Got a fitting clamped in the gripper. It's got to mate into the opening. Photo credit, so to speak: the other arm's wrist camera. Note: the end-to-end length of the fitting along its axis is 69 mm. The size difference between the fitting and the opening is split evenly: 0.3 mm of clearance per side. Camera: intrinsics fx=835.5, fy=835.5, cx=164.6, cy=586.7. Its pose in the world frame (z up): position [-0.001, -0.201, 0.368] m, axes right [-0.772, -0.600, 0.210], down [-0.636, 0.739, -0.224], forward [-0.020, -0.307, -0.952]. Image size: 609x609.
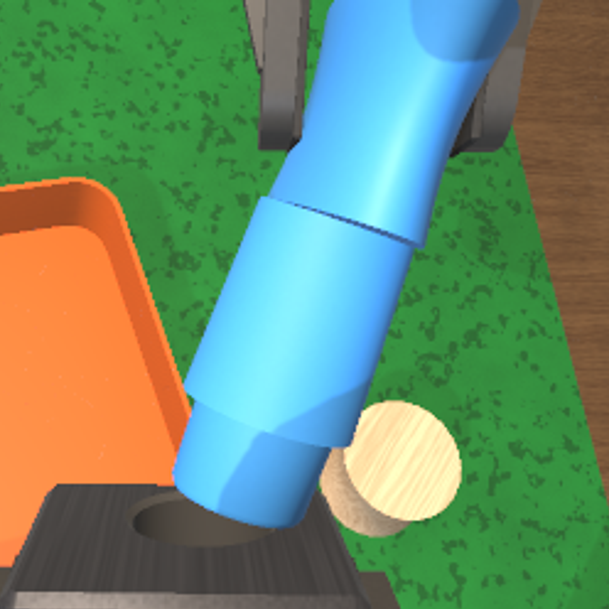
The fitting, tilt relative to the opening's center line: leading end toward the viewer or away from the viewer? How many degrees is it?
Toward, 2 degrees
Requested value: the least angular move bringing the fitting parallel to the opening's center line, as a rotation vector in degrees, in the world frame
[-5, 10, 13]
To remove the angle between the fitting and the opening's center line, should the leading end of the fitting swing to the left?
No
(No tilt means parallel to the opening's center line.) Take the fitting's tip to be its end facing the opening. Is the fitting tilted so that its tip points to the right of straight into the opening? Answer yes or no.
no
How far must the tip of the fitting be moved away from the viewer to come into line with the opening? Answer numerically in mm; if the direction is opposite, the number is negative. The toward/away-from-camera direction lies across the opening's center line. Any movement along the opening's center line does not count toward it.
0.3
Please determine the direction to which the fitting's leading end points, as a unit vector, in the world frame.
[-0.33, 0.69, -0.64]
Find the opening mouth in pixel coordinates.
(202, 516)
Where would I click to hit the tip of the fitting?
(236, 498)
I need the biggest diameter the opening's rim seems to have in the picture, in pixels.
140 px
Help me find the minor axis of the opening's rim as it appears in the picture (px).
51 px
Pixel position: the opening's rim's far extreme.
(204, 492)
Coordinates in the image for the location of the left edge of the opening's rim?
(132, 514)
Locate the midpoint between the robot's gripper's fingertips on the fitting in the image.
(377, 148)
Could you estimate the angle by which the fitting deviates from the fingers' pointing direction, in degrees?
18 degrees
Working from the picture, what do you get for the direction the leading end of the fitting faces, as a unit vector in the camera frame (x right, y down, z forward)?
[-0.30, 0.86, 0.41]
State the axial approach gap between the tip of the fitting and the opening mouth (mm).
2.9 mm
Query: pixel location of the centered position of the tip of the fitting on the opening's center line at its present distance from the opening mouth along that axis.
(202, 496)
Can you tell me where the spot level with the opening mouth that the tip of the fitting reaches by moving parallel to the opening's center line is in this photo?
(235, 517)
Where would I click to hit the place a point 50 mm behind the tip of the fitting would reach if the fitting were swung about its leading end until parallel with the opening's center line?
(253, 81)
